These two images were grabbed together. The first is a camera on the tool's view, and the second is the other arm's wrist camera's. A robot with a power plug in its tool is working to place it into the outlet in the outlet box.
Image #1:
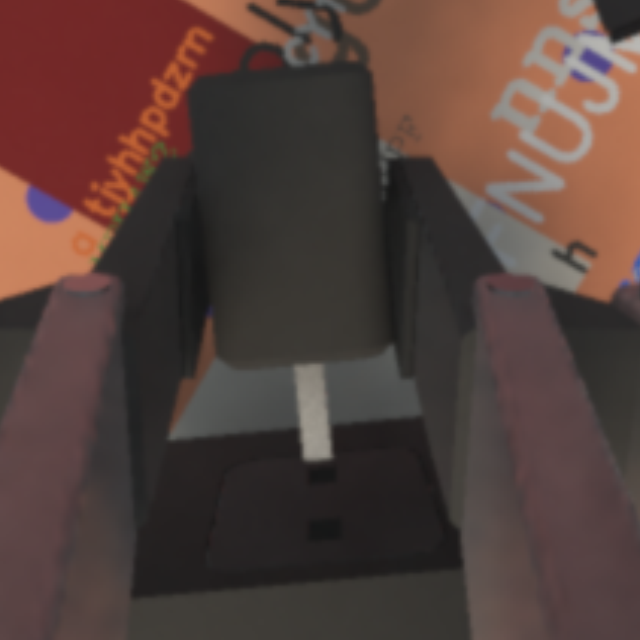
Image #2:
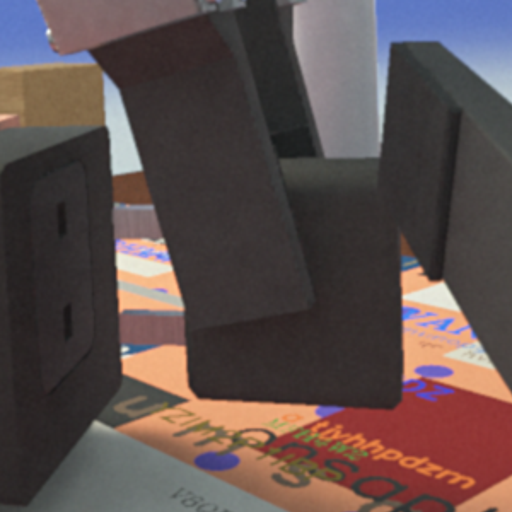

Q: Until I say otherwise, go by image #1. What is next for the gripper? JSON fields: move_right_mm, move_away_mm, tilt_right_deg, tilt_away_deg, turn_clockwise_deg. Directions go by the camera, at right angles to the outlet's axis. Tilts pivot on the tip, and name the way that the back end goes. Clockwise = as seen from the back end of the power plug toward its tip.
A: {"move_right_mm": -0.2, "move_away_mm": -0.3, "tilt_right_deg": 0, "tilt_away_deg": 0, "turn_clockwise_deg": 0}
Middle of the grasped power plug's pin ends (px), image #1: (317, 430)
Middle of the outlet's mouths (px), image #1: (322, 500)
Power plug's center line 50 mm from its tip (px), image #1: (285, 119)
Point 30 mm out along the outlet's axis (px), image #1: (304, 319)
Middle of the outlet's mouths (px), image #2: (64, 271)
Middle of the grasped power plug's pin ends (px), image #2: (117, 274)
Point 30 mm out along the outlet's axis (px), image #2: (204, 274)
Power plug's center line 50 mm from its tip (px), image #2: (363, 279)
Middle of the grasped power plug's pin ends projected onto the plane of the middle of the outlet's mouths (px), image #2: (64, 273)
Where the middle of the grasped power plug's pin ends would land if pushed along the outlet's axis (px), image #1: (324, 499)
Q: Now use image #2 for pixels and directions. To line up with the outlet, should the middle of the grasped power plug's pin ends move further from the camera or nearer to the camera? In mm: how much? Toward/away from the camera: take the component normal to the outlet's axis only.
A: Further, 0.1 mm
